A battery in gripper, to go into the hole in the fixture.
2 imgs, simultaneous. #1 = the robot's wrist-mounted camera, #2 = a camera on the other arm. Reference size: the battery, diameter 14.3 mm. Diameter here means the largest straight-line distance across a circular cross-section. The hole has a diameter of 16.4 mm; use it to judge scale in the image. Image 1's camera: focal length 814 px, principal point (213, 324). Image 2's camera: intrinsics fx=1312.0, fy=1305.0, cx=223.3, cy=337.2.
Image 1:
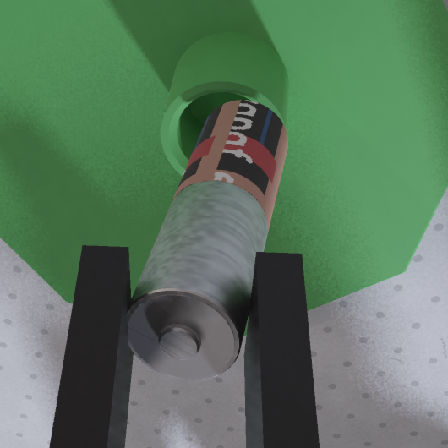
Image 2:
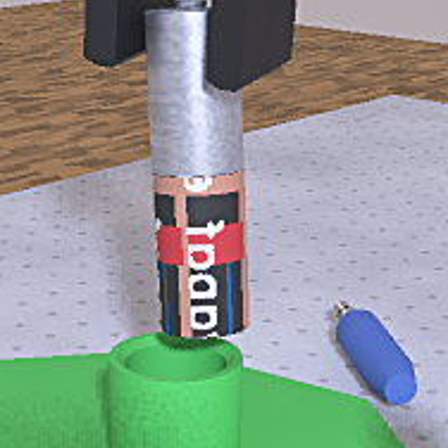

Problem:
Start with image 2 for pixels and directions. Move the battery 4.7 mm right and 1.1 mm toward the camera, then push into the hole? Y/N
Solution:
No. That move goes the wrong way. Swing the battery's back end 3 degrees right and 6 degrees toward the camera, pivoting on its tip. Move the battery 4.7 mm left and 1.1 mm toward the camera. Then guide it straight in.
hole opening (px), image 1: (223, 139)
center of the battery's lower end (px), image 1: (245, 139)
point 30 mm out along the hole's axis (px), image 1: (206, 252)
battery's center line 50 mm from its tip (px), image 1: (180, 338)
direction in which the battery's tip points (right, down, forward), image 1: [0.18, -0.64, 0.75]
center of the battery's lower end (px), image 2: (205, 327)
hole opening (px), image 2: (175, 355)
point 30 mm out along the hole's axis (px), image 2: (176, 174)
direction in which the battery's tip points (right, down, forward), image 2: [0.04, 0.96, 0.26]
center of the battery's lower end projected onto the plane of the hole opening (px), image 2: (204, 353)
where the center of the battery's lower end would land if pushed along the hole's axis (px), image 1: (246, 125)
